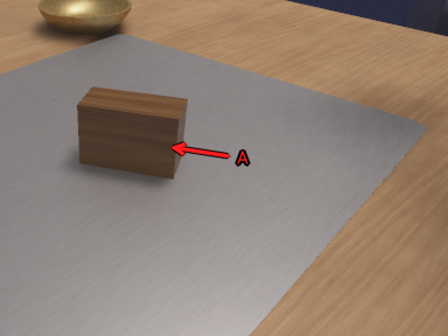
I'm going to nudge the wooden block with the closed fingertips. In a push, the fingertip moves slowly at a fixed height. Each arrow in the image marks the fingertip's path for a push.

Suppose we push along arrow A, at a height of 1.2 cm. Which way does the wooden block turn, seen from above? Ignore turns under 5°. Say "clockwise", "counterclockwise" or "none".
none
